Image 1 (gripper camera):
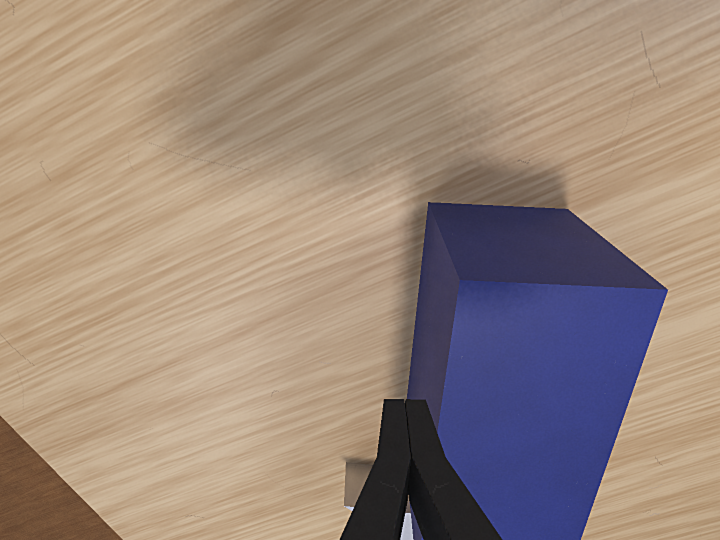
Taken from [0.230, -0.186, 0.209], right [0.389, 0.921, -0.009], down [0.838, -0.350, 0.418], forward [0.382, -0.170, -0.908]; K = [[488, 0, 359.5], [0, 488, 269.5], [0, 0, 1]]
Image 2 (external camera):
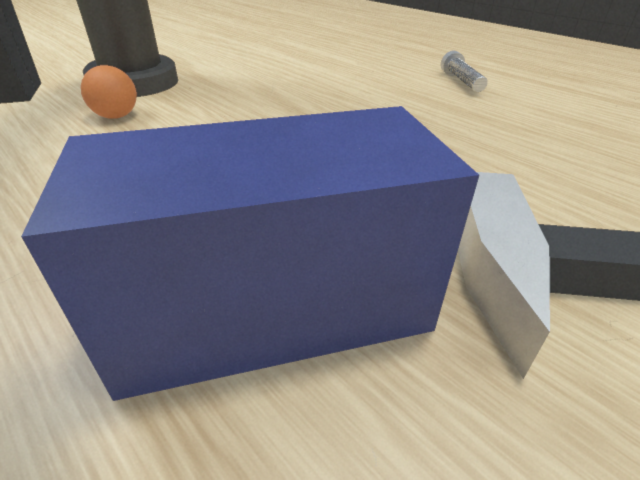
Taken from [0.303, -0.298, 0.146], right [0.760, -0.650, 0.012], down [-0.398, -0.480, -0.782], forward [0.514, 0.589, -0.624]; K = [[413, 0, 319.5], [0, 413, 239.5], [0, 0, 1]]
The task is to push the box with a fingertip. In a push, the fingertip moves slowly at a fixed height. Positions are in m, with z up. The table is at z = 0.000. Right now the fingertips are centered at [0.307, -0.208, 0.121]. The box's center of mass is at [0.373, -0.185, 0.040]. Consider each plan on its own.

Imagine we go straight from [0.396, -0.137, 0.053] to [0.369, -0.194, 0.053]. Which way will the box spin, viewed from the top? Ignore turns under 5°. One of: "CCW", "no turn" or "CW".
no turn

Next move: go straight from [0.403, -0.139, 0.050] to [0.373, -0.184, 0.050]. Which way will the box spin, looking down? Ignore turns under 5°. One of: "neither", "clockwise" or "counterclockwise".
neither

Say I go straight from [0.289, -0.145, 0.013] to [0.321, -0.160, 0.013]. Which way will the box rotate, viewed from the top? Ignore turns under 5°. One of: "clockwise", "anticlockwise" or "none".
none

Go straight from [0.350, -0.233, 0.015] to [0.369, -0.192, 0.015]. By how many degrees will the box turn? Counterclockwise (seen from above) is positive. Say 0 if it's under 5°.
0
